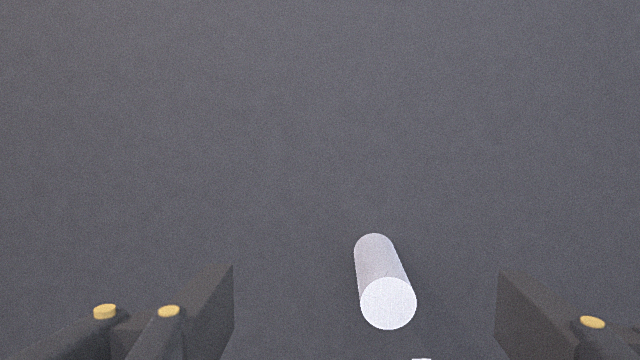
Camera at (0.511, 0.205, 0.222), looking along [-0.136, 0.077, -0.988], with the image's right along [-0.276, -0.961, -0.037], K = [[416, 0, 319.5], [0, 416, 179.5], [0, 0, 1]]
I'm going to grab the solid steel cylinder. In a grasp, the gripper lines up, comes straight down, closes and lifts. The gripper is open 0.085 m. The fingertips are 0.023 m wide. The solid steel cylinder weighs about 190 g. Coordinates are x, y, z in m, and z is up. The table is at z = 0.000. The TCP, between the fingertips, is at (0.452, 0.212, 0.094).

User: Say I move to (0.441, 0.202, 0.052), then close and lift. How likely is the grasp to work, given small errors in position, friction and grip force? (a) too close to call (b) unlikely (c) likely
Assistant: c

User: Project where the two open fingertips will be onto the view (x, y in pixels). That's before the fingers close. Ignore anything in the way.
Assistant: (288, 273) and (489, 277)

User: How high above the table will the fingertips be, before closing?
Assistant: 0.052 m

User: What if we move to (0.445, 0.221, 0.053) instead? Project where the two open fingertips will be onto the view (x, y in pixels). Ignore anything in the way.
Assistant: (243, 275) and (442, 279)

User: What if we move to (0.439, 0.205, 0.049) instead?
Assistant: (283, 274) and (480, 278)
